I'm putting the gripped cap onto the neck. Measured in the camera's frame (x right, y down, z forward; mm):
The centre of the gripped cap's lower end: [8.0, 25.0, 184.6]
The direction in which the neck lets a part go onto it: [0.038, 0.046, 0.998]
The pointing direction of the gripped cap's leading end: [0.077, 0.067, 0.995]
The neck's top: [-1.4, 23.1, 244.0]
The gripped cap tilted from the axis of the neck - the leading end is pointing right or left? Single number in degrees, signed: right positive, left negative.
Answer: +2

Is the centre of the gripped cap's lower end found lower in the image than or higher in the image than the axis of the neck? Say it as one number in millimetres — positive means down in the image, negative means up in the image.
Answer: +5

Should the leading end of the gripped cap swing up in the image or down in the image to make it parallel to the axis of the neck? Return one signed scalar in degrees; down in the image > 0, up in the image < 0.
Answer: -1

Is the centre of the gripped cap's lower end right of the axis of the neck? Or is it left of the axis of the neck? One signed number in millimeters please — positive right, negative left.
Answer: +12
